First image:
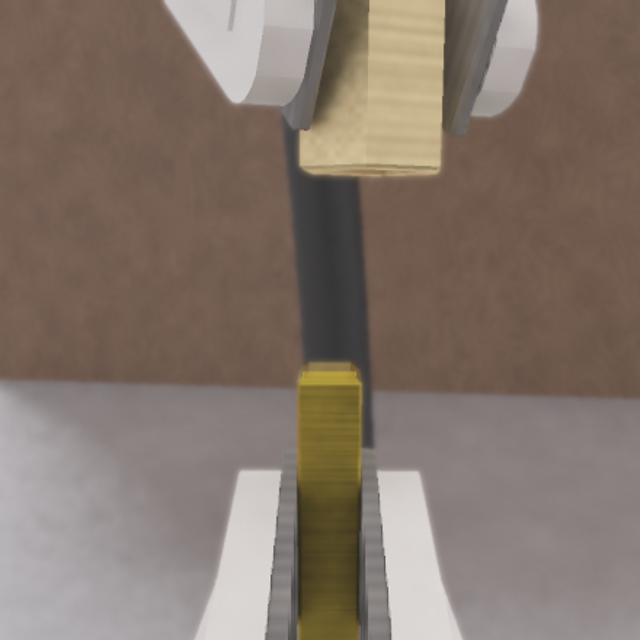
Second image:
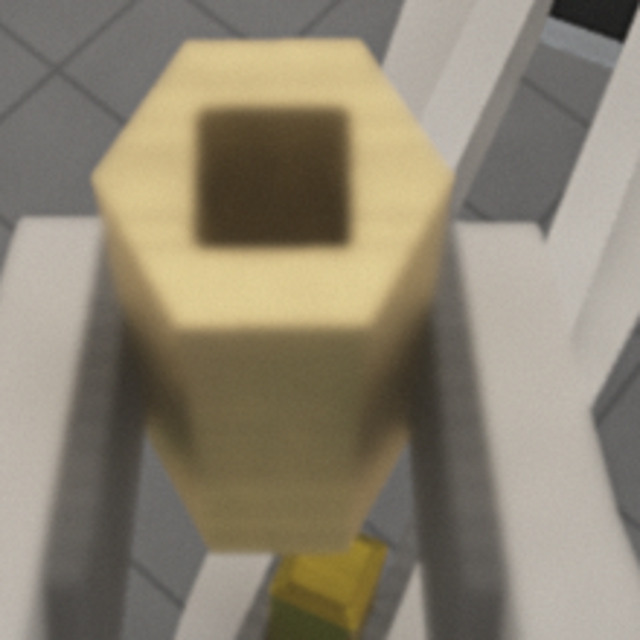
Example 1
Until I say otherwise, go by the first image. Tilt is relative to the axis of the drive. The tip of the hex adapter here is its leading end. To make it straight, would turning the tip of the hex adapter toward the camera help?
No
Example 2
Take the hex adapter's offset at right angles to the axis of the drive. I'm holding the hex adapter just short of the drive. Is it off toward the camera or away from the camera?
It's off away from the camera.
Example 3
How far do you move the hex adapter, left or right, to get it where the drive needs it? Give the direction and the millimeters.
4 mm left
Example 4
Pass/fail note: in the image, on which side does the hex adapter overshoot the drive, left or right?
Right
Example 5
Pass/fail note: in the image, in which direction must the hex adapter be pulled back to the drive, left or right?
Left
